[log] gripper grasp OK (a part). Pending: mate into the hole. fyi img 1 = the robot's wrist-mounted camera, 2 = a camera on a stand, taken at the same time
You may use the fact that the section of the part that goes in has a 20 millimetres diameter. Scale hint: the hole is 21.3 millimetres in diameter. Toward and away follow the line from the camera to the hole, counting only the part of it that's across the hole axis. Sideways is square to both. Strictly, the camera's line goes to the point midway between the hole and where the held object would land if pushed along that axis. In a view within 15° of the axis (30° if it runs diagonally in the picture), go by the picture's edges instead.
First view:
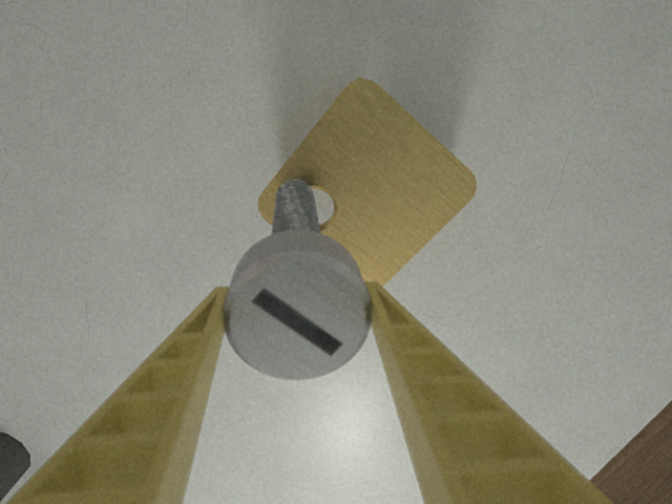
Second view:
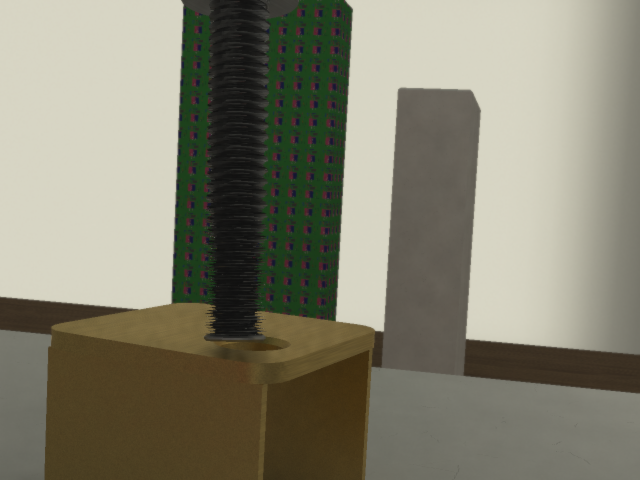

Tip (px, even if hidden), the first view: [295, 197]
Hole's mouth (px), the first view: [313, 209]
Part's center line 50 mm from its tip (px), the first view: [296, 227]
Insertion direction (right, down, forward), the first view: [0.06, -0.38, 0.92]
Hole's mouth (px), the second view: [252, 342]
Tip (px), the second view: [234, 340]
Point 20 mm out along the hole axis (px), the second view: [255, 281]
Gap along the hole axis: 0.25 cm
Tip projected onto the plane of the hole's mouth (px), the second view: [234, 348]
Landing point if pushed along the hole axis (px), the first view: [296, 196]
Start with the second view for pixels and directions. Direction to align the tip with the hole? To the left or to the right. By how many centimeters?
Right, 0.55 cm
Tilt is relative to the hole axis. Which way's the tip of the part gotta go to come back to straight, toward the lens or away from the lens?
Away
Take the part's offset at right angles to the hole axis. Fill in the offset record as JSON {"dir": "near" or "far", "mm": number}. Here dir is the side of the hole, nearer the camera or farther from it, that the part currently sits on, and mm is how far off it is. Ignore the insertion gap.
{"dir": "near", "mm": 10.2}
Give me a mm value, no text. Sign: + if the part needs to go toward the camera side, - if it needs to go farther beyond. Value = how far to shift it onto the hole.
-10.2
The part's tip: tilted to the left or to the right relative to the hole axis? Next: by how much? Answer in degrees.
Right, 1.9 deg
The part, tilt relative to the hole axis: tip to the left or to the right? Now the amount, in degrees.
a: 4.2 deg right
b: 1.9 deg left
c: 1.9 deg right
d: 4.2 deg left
c
